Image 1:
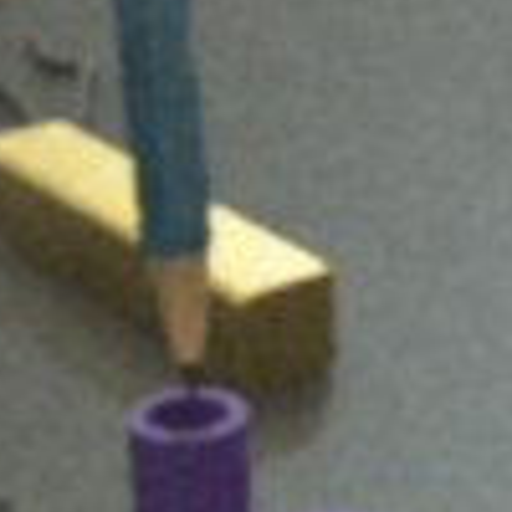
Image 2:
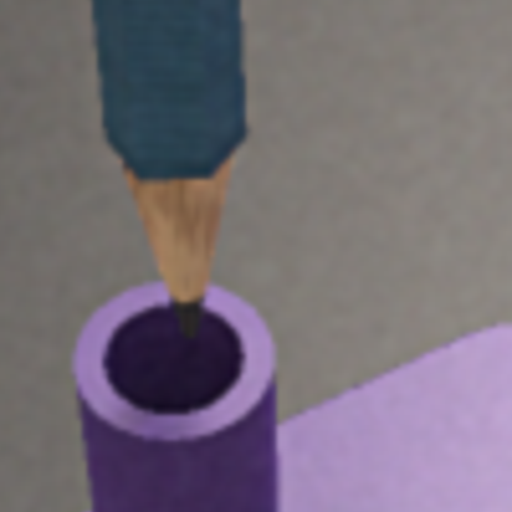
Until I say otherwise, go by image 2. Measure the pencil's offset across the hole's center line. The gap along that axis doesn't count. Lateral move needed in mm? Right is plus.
-1.2 mm
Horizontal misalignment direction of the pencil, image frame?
right
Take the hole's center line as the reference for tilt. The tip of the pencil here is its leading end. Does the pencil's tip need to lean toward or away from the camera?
It needs to lean away from the camera.
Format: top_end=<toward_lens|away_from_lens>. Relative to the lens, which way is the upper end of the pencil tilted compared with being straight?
top_end=away_from_lens
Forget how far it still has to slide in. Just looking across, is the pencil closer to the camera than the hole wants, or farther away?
farther away
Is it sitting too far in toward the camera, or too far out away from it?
Too far out away from it
